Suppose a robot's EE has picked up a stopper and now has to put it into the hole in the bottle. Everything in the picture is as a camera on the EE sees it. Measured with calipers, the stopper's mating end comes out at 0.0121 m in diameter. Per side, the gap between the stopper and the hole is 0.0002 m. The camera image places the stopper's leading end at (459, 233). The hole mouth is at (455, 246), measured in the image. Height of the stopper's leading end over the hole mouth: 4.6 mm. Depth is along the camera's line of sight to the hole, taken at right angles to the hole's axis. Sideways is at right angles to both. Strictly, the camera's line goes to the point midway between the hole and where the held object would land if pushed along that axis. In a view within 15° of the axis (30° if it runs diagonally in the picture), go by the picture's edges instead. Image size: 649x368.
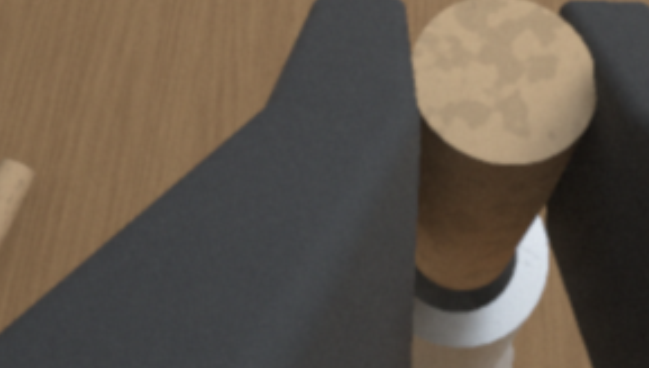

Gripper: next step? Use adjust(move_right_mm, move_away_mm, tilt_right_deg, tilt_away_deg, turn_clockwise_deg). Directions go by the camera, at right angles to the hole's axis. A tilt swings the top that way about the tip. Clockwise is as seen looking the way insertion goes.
adjust(0.0, 0.1, 1, -1, 0)
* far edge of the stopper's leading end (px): (474, 184)
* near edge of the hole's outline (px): (435, 308)
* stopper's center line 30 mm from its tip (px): (499, 91)
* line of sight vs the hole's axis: 17.3°
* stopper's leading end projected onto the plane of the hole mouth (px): (455, 247)
